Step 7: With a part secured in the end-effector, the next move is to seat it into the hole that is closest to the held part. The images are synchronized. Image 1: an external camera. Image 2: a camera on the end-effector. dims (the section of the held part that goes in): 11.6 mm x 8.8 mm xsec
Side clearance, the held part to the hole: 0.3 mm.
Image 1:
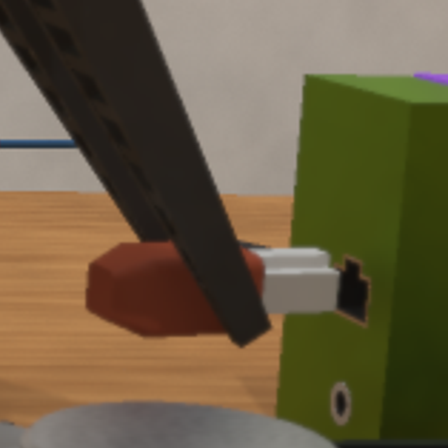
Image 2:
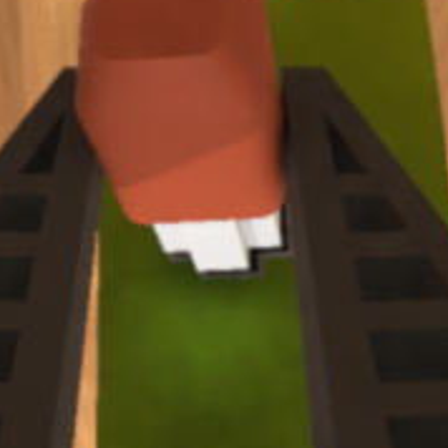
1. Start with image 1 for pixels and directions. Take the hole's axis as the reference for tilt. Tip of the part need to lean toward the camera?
Yes

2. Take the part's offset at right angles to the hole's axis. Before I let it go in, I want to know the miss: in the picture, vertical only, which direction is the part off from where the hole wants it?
Up

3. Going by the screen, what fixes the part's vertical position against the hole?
Bring it lower

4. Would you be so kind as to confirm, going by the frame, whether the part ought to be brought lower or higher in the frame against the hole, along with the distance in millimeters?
Lower, 2.0 mm

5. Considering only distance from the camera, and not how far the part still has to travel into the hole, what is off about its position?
It is too close to the camera
